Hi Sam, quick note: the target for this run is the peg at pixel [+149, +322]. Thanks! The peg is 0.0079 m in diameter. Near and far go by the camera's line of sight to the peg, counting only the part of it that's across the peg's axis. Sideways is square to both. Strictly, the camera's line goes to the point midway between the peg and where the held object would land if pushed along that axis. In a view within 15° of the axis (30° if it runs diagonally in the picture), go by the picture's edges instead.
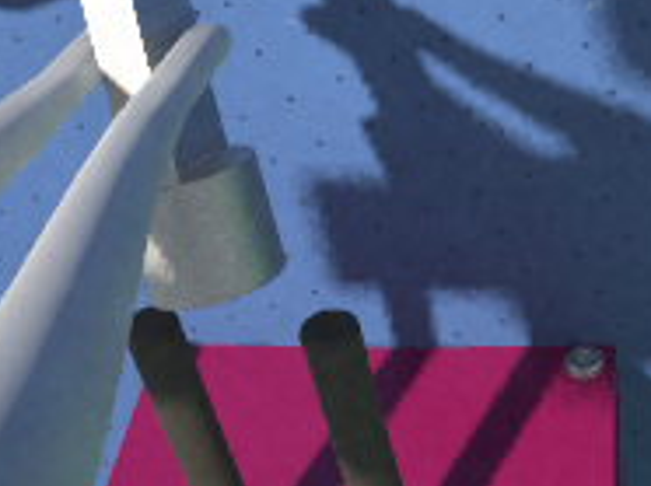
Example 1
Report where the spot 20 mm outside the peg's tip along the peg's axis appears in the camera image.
(104, 202)

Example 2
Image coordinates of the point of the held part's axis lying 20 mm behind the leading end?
(171, 127)

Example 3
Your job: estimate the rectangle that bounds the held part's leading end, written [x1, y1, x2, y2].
[147, 254, 287, 311]

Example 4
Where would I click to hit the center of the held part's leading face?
(217, 281)

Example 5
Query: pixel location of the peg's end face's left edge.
(127, 329)

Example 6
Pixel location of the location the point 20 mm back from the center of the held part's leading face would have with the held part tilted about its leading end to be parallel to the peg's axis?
(176, 152)

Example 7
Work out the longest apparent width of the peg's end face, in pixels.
46

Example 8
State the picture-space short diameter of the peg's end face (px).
31

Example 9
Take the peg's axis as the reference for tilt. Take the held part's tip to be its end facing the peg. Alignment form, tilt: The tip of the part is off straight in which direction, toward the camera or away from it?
The tip is off straight by 23.2° toward the camera.

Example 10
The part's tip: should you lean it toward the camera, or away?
away

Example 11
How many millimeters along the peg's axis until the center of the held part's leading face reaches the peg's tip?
7.7 mm

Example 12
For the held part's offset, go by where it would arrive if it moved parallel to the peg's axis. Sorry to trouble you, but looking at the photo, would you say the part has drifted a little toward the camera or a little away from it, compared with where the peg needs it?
toward

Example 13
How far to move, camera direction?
6.0 mm away from the camera.

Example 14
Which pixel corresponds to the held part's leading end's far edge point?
(207, 263)

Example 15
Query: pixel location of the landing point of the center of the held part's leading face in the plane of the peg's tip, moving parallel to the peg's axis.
(232, 326)

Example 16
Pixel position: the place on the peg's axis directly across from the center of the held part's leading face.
(132, 278)

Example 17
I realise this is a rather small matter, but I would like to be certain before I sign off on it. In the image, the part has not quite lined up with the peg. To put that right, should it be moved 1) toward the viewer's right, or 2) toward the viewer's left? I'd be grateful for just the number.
2

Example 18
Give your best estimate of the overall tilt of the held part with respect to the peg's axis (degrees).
23.2
